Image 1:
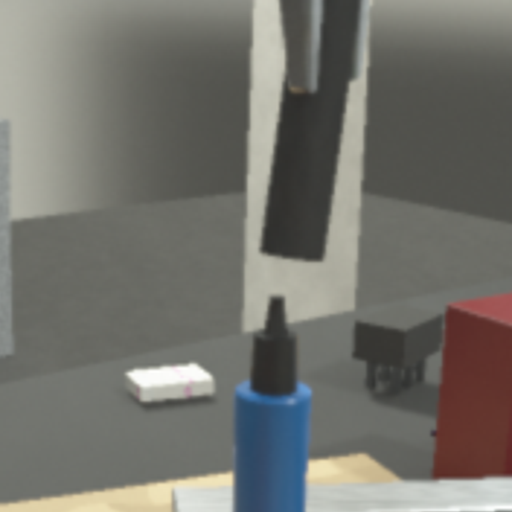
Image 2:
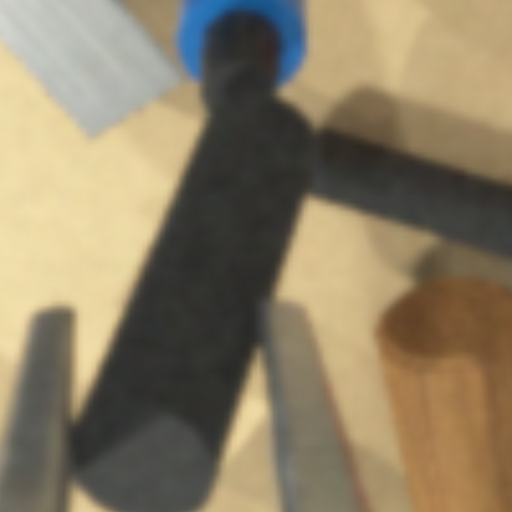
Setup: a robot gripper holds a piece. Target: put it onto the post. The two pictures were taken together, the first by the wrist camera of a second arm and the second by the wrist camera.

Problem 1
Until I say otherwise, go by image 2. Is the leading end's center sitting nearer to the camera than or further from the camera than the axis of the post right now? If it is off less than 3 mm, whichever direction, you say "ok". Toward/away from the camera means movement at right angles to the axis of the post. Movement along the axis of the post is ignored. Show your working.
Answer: Image 2: leading end at [260, 143], post at [236, 131]
Image 1: leading end at [291, 257], post at [276, 296]
Let g be the gap along the axis, d the offset away from image 2's camera, and s the offset to the right in image 2
s ≈ 2.6 mm
In image 2 it looks 1.1 mm out along the axis: 0.53 g + 0.85 d - 0.01 s = 1.1
In image 1 it looks 7.7 mm out along the axis: 0.97 g + 0.12 d - 0.21 s = 7.7
Solving: g = 9.0 mm, d = -4.3 mm
So: Nearer
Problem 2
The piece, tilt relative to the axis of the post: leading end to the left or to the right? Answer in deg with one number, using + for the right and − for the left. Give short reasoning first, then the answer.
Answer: Leading end at [260, 143]
50 mm back along its center line: [146, 447]
If it were straight, that would be at [247, 468]
The difference has a component of 101.3 px to the left
At about 12.12 px/mm, that's 101.3 / 12.12 = 8.4 mm
Its back end leans asin(8.4 / 50) = 10° that way, so its leading end points to the right
So: 10
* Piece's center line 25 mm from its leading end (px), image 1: [309, 129]
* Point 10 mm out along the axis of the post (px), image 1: [278, 247]
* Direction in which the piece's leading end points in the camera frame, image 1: [-0.14, 0.97, 0.17]
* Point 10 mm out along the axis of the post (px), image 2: [233, 181]
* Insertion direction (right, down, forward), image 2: [0.07, -0.54, 0.84]
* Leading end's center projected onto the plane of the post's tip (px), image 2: [262, 98]
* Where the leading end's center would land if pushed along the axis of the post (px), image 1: [289, 302]
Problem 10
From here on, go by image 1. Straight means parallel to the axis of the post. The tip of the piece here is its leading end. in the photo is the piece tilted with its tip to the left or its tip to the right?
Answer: left
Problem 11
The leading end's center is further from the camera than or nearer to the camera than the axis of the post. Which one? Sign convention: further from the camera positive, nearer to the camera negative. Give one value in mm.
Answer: -4.4
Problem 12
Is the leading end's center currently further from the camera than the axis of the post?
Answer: No
